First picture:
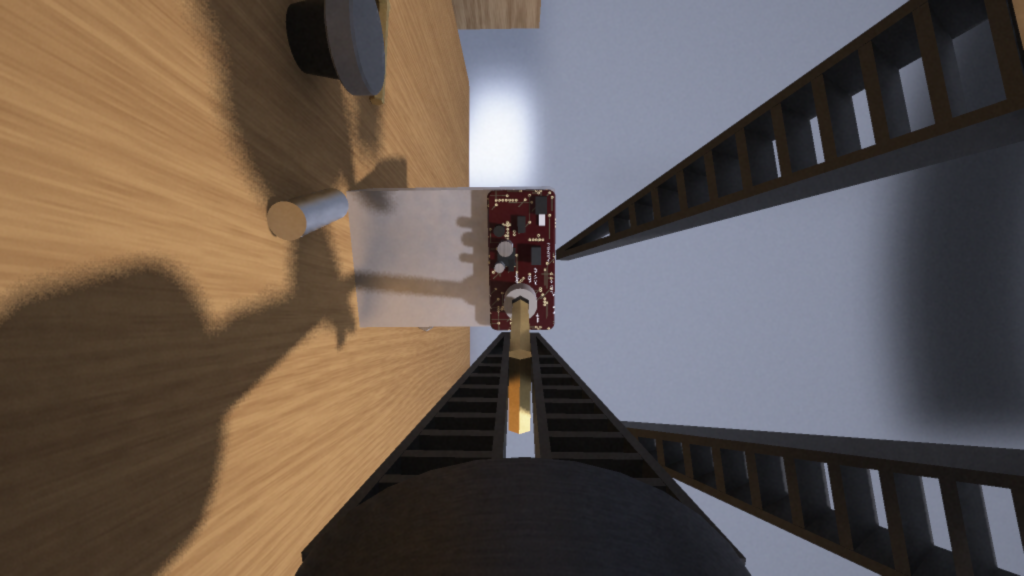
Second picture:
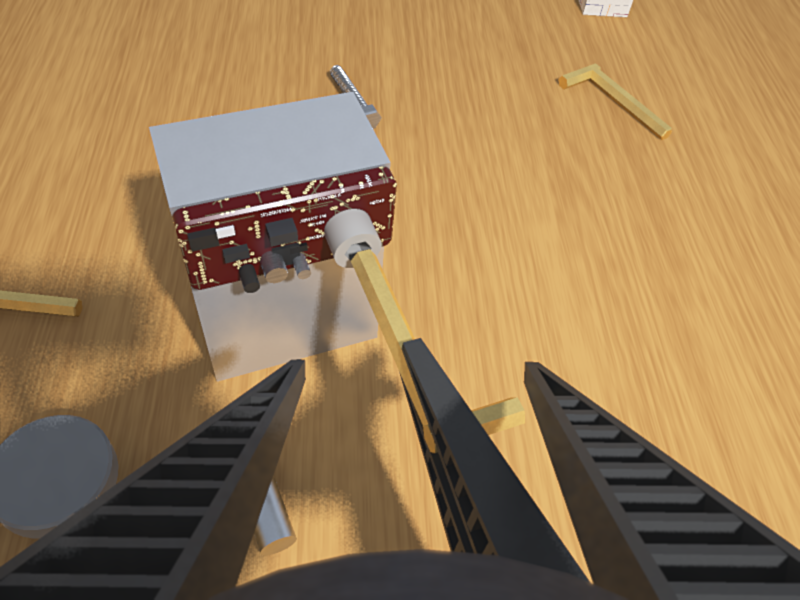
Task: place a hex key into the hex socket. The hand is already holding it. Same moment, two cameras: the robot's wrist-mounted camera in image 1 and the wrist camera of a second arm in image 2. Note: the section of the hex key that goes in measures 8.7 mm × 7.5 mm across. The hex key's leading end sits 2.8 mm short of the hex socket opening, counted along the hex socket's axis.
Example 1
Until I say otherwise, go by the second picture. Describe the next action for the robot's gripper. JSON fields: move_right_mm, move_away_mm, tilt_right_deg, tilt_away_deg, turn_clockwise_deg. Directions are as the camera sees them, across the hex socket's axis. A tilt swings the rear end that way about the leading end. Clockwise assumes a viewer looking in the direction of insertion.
{"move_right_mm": -0.6, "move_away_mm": -0.2, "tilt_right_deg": 0, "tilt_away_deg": 0, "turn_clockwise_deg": -1}
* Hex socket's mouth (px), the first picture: (520, 304)
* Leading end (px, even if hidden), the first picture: (520, 307)
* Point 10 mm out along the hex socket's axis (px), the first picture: (520, 311)
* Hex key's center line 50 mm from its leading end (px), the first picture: (520, 347)
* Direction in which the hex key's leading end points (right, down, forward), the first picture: [0.02, -0.26, 0.97]
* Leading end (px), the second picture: (362, 257)
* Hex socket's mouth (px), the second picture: (358, 251)
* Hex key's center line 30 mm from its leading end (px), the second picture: (395, 329)
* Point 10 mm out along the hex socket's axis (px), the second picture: (368, 274)
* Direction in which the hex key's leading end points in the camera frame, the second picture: [-0.36, -0.76, 0.54]
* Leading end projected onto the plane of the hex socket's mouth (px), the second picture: (360, 250)
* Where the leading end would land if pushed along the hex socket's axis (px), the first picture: (520, 306)
